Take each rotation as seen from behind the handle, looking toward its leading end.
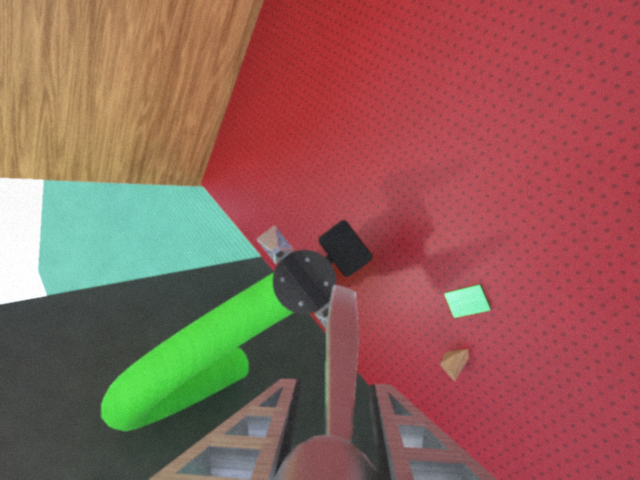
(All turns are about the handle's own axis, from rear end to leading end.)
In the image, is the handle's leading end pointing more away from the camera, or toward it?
away
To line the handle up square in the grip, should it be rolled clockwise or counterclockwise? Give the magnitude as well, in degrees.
16.8° counterclockwise
